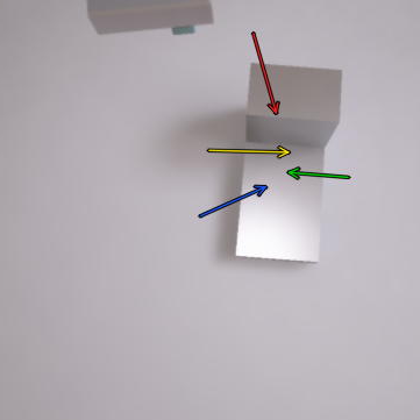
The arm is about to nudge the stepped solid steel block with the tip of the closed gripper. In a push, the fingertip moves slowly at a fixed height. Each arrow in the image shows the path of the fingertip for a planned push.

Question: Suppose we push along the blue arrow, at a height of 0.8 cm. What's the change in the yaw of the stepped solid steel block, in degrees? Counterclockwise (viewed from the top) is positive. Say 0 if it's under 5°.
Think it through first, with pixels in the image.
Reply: The push goes from [200, 216] to [265, 187].
In the image, it goes mostly right.
The center of mass is at [285, 147]. Projected to the push's height, it's at [284, 153].
The push's line passes below the center of mass.
Pushing right, below the center of mass, turns it counterclockwise.
Answer: 16
